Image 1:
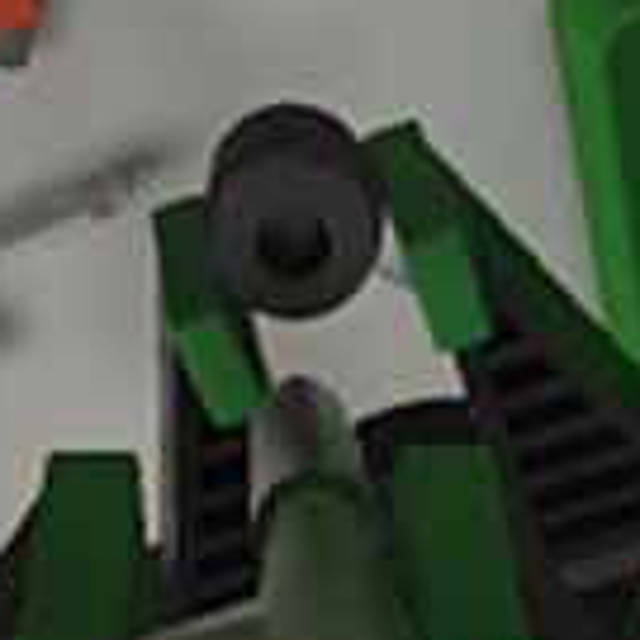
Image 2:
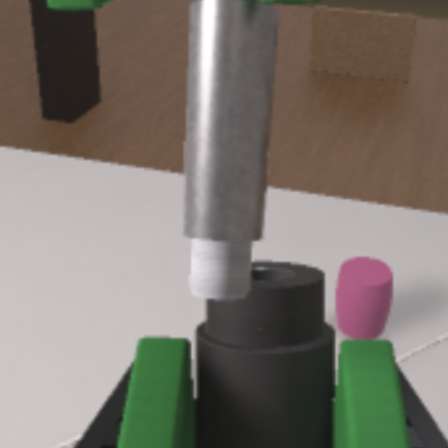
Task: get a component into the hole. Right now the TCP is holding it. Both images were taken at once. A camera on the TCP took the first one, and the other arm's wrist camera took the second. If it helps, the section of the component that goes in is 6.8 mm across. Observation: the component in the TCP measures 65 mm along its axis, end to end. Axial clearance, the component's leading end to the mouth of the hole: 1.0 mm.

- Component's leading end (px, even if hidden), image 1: (297,406)
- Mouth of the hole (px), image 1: (294,243)
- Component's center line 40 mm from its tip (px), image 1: (322,573)
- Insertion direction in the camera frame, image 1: [0.02, -0.21, 0.98]
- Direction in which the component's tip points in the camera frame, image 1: [0.00, -0.13, 0.99]
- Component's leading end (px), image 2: (219,294)
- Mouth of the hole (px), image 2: (265,273)
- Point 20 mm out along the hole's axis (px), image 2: (266,123)
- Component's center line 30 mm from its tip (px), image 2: (233,29)
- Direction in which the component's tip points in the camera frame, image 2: [-0.05, 1.00, 0.03]
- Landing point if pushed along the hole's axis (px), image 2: (219,303)
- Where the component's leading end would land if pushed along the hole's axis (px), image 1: (297,402)

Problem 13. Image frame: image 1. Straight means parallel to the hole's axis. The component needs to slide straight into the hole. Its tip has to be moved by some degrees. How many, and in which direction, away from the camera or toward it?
4 degrees, toward the camera.

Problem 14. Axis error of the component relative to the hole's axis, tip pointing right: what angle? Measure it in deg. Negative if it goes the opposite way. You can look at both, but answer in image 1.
-2

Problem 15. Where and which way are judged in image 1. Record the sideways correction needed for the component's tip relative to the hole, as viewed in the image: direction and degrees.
Right, 2°

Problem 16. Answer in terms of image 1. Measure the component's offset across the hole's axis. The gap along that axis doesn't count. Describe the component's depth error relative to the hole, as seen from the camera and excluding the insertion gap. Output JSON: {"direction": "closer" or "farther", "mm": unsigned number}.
{"direction": "farther", "mm": 16.3}

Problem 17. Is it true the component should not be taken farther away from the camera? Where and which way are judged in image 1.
Yes

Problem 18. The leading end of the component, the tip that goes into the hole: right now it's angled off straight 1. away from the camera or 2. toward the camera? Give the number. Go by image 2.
2
